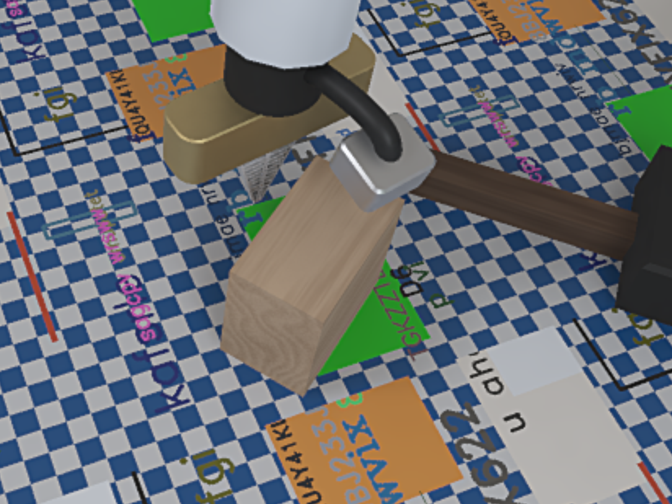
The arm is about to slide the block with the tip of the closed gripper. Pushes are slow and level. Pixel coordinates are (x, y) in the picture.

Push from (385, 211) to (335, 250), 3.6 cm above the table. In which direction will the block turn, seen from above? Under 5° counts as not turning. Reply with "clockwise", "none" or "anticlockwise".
none
